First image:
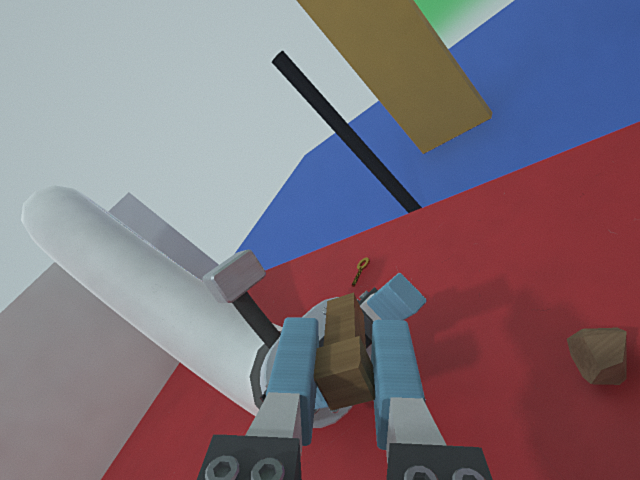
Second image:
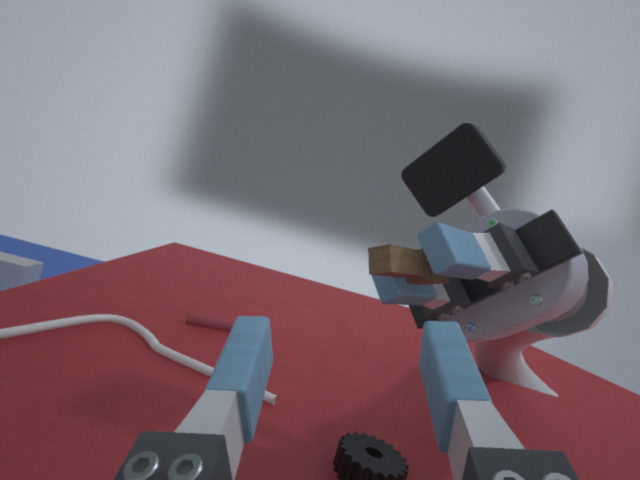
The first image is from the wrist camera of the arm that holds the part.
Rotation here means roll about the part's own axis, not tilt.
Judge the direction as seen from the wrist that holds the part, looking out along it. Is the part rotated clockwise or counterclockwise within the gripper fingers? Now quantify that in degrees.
counterclockwise, 22 deg
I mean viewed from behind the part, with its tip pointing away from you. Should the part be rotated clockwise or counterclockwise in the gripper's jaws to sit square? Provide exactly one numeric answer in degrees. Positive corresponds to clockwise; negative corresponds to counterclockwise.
22
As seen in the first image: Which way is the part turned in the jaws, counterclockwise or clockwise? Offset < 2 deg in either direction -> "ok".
counterclockwise
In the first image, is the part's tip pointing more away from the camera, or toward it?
away
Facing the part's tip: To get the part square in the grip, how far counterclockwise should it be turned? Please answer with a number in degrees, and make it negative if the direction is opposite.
22
